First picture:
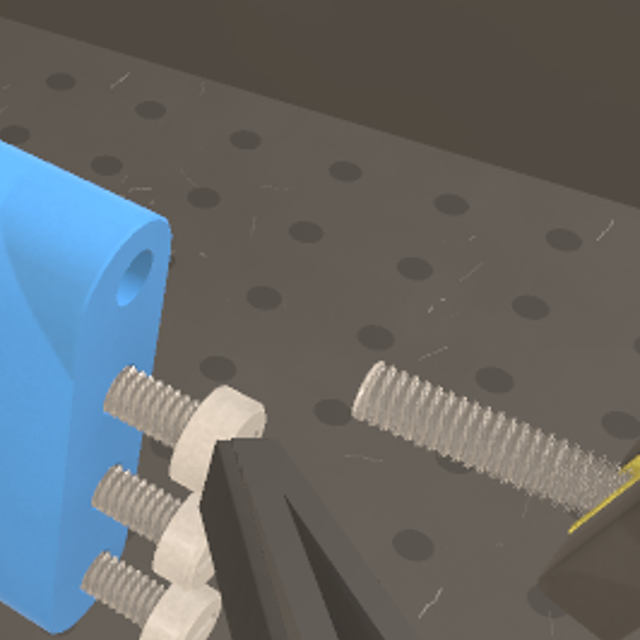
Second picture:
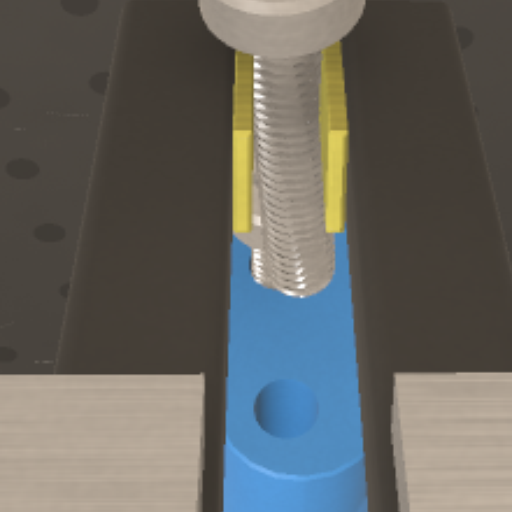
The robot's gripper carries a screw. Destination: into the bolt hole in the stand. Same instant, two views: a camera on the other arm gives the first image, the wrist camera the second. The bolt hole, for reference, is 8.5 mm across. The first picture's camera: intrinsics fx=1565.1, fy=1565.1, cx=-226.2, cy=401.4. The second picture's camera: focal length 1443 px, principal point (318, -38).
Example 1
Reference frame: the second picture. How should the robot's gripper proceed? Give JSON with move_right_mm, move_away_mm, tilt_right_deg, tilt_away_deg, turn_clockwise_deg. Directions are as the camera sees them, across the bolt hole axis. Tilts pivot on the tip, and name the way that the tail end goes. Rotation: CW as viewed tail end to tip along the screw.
{"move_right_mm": -1.1, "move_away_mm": 1.6, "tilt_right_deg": 3, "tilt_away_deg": 1, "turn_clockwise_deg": 0}
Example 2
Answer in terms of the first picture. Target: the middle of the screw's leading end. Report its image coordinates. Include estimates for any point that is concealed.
(365, 388)
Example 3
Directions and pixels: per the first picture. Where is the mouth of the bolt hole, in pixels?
(134, 277)
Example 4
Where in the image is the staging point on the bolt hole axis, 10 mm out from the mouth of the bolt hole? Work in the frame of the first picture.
(199, 309)
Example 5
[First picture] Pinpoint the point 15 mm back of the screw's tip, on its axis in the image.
(486, 440)
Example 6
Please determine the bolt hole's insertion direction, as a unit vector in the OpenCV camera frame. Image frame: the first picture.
[-0.74, -0.46, 0.50]
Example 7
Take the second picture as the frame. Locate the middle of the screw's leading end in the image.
(300, 268)
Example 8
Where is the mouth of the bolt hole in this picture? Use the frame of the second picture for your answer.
(286, 408)
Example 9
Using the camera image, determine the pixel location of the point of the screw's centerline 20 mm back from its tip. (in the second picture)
(293, 160)
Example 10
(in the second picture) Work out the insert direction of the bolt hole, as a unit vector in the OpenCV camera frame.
[-0.03, 0.72, 0.69]
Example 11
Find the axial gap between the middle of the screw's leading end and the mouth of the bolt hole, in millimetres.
34.0
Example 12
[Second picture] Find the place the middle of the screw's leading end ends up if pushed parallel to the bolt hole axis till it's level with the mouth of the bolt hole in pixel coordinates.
(294, 419)
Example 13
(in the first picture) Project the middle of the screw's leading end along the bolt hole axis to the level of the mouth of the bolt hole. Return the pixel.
(131, 272)
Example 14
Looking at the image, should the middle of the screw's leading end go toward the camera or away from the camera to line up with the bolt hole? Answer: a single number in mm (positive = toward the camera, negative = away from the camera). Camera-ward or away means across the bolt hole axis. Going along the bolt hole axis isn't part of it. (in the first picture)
-1.9
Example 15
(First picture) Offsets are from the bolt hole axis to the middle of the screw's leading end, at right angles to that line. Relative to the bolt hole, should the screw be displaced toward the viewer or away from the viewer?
Away from the viewer
